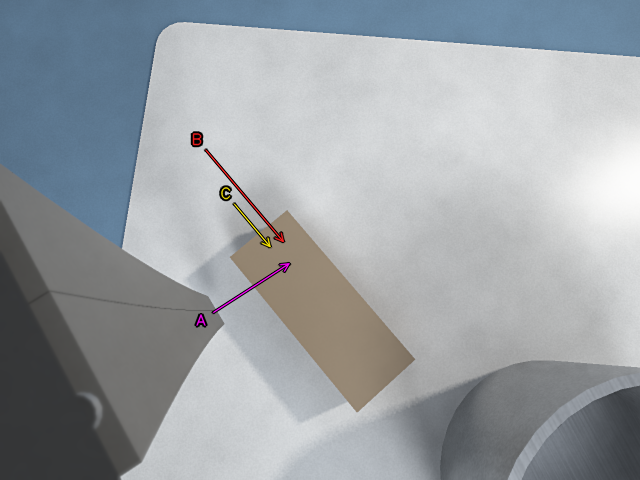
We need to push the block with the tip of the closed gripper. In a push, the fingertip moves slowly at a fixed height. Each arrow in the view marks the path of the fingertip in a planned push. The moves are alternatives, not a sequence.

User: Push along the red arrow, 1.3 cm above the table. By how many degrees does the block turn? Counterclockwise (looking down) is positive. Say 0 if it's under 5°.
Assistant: 0

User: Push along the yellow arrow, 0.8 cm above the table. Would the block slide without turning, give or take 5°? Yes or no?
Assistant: Yes
